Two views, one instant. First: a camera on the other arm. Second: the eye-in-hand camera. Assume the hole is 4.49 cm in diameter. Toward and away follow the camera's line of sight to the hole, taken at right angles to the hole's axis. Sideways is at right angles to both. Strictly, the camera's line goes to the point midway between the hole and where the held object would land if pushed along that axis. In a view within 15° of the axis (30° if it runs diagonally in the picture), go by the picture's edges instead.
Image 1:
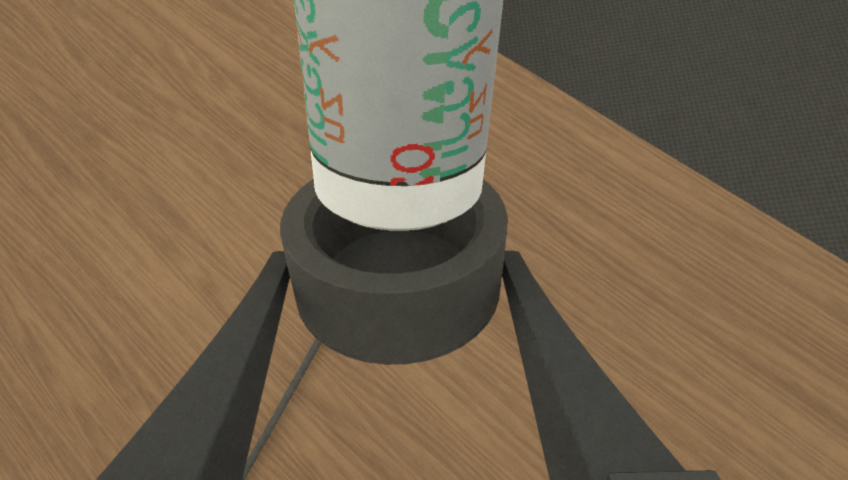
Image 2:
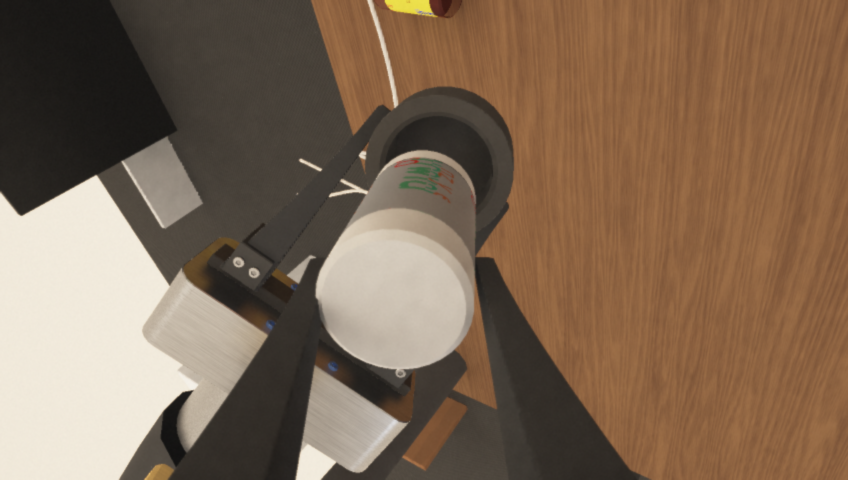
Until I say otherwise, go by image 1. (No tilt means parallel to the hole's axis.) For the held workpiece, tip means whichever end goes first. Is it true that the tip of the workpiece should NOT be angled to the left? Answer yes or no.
yes

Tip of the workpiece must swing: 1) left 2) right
2

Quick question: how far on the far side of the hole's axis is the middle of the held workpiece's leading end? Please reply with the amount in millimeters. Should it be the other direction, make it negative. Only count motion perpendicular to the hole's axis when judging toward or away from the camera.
-8.1

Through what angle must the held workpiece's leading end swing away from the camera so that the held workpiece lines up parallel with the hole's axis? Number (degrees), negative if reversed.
2

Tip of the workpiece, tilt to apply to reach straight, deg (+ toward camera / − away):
-2°
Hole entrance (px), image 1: (394, 212)
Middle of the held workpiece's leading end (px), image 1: (398, 186)
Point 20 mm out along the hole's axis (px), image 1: (391, 147)
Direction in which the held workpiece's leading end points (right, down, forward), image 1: [-0.03, 0.80, 0.60]
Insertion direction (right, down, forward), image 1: [0.01, 0.77, 0.63]
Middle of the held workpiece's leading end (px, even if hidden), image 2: (424, 199)
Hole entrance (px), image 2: (437, 172)
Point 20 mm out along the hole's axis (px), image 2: (431, 186)
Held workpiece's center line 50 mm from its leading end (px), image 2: (408, 252)
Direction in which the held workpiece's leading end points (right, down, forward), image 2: [0.09, -0.39, 0.92]
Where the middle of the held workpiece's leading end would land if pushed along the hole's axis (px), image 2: (429, 189)
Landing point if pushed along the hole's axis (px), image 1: (400, 230)
